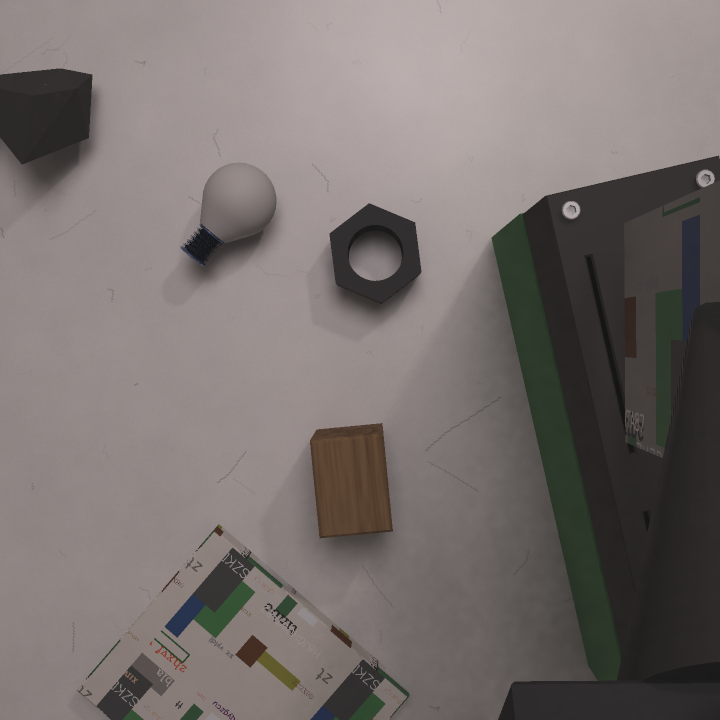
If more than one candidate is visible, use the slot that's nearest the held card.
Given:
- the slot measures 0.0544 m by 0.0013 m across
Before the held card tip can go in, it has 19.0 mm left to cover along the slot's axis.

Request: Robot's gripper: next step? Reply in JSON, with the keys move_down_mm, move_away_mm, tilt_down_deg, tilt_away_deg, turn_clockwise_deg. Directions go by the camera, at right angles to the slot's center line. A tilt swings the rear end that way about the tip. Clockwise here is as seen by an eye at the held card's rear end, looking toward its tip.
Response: {"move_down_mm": 5.9, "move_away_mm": 1.8, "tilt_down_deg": 0, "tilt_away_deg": 0, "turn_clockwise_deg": -12}
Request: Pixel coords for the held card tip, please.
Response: (626, 332)
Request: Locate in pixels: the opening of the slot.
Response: (610, 355)
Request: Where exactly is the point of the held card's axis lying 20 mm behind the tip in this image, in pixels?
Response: (653, 332)
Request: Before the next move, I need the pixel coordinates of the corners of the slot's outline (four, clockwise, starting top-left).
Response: (587, 260), (591, 259), (634, 449), (629, 450)
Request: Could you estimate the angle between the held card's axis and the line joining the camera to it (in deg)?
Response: 17
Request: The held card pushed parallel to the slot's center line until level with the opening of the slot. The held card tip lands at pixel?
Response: (605, 333)
